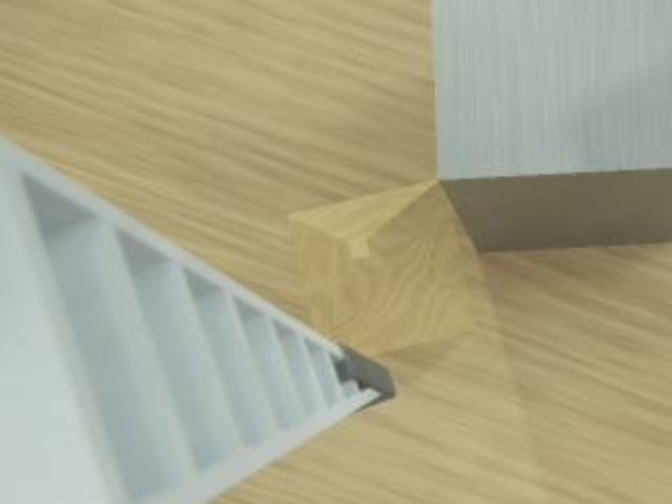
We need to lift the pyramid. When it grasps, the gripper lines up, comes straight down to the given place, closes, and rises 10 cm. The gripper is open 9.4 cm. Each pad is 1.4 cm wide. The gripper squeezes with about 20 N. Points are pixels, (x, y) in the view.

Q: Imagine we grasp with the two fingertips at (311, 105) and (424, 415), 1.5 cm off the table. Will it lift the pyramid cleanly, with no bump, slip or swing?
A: No.
